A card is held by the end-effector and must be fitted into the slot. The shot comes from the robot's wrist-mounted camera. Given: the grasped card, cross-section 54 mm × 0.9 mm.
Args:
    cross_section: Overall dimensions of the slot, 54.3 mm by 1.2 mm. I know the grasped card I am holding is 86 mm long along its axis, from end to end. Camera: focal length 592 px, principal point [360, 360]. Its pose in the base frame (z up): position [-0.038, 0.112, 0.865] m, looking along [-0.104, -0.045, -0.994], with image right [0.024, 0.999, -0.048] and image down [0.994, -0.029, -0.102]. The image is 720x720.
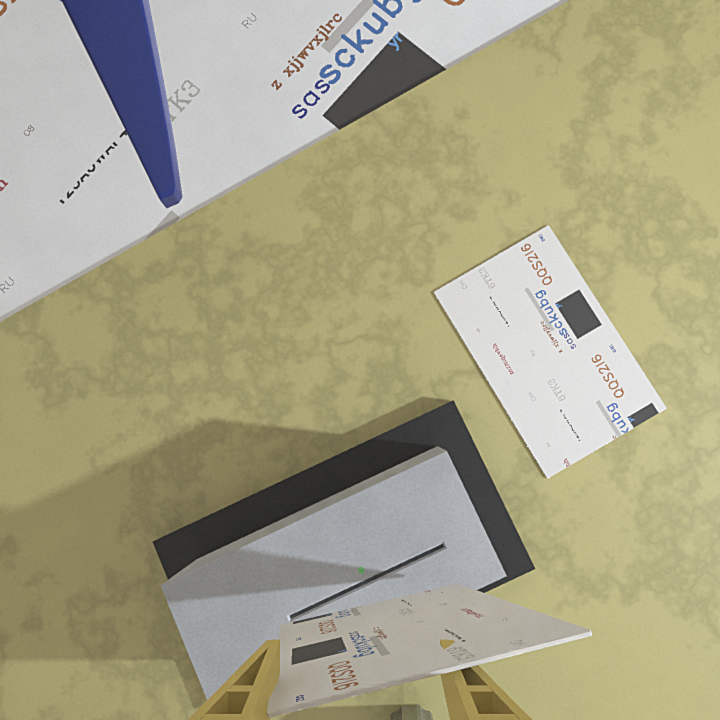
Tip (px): [371, 605]
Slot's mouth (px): [366, 581]
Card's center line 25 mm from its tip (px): [382, 617]
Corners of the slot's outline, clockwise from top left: [291, 614], [439, 545], [441, 548], [293, 618]
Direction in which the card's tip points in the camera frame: [-0.10, 0.27, 0.96]
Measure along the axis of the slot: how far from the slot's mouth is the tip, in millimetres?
Can't tell exactly from nearly end-on: probably 4 to 25 mm. A look from the side would settle it.
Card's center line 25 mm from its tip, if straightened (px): [368, 635]
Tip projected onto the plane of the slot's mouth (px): [372, 593]
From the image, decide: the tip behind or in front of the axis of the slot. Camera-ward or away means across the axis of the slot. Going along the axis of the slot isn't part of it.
Behind
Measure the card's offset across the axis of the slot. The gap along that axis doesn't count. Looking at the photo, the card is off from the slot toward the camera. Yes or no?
No
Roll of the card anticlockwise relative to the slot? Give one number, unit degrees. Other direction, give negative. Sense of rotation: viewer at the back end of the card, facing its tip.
-14
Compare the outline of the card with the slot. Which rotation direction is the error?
Clockwise
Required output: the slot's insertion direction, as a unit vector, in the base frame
[0.00, 0.00, -1.00]
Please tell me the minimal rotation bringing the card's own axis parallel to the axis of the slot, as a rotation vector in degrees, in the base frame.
[9, 10, 0]
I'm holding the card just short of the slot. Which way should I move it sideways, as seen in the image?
Left.
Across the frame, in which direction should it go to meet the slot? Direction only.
left
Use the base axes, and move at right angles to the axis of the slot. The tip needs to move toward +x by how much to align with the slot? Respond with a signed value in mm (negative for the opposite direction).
-3.6
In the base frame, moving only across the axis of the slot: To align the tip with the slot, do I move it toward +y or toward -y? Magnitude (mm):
1.7 mm -y
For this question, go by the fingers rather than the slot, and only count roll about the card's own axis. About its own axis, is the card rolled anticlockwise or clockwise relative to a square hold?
Anticlockwise
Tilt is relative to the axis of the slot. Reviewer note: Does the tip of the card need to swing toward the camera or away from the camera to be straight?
The tip needs to swing 11° toward the camera.
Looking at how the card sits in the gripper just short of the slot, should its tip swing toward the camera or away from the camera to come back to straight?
Its tip should swing 11° toward the camera.
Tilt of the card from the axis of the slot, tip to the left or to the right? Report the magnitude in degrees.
7° left
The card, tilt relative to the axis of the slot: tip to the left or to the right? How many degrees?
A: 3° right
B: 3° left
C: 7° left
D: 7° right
C
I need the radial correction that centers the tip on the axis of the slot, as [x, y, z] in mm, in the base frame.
[-3.6, -1.7, 0.0]
